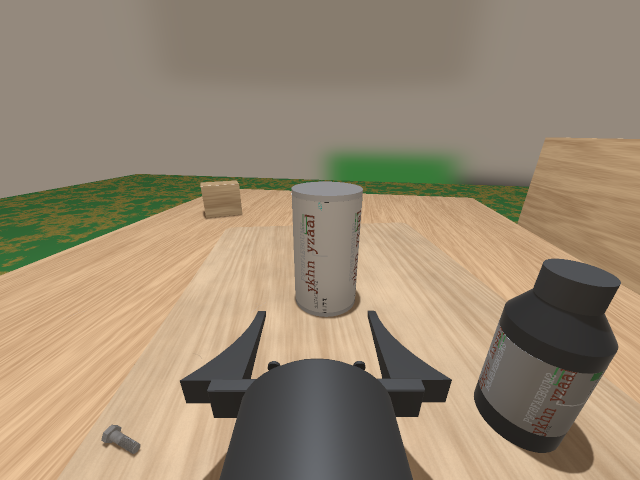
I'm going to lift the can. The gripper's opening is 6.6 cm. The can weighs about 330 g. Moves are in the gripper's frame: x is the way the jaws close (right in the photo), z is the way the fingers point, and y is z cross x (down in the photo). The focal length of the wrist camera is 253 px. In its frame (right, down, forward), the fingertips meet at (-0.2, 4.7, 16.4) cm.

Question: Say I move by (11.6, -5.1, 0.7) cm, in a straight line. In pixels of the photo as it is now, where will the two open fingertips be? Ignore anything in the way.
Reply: (454, 236) and (562, 236)

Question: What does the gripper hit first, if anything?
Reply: The bottle

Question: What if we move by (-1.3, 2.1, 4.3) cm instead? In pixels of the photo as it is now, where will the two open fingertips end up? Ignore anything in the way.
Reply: (262, 299) and (341, 299)

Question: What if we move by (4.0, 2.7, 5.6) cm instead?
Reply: (324, 296) and (398, 296)

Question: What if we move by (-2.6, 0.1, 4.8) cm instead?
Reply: (245, 276) and (325, 276)

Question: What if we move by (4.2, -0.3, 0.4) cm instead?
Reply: (330, 305) and (430, 305)

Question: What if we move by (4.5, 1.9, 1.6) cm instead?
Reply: (333, 319) and (422, 319)

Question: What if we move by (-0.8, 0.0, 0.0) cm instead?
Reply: (254, 312) and (355, 312)

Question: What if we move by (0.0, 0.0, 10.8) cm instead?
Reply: (285, 245) and (348, 245)

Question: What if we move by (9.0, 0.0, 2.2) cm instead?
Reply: (395, 293) and (484, 293)
